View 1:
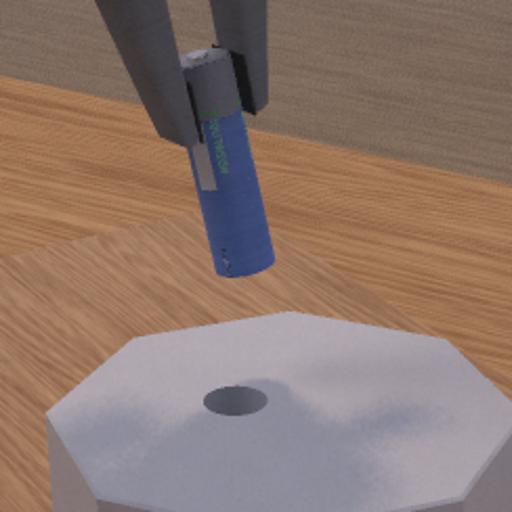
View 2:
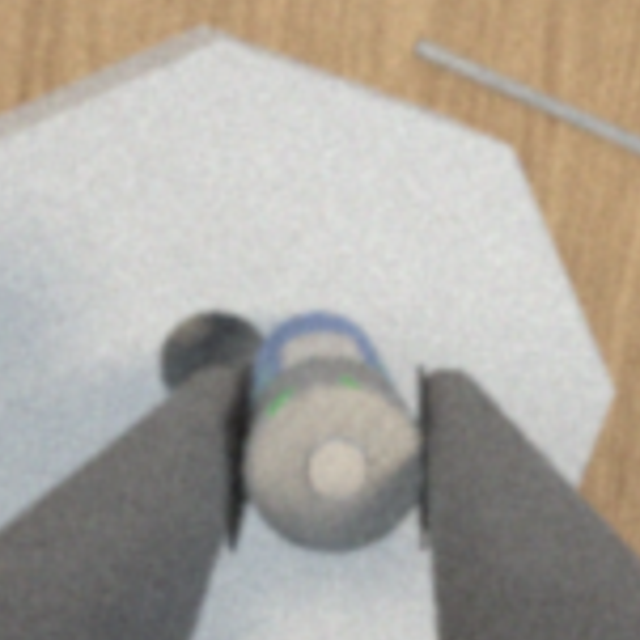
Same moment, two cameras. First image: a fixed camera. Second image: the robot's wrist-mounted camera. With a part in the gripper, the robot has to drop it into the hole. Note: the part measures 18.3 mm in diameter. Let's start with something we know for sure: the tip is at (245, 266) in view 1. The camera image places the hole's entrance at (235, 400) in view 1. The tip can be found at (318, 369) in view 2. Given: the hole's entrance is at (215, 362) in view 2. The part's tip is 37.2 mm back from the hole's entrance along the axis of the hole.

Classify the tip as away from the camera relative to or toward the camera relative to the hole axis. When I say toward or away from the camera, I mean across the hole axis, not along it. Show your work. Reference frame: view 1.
View 1: tip at (245, 266), hole at (235, 400)
View 2: tip at (318, 369), hole at (215, 362)
Let g be the gap along the axis, d the offset away from view 1's camera, and s the offset to the right in view 1
s ≈ 4.0 mm
In view 1 it looks 40.2 mm out along the axis: 0.89 g + 0.46 d = 40.2
In view 2 it looks 4.6 mm out along the axis: 0.31 g - 0.62 d + 0.72 s = 4.6
Solving: g = 37.0 mm, d = 15.7 mm
Final answer: Away
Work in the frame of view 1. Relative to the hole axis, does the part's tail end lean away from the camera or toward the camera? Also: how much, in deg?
Away, 3°
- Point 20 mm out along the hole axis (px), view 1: (233, 341)
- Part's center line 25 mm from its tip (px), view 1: (228, 188)
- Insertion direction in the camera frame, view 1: [0.01, 0.88, 0.48]
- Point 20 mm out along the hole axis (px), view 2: (223, 398)
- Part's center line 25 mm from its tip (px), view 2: (323, 398)
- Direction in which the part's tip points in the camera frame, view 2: [-0.21, -0.11, 0.97]
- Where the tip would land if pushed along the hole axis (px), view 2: (287, 307)
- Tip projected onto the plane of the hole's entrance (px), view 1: (248, 376)
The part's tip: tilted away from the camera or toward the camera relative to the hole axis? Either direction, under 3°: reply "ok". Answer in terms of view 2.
Away
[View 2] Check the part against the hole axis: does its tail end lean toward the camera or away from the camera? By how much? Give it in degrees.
Toward, 11°
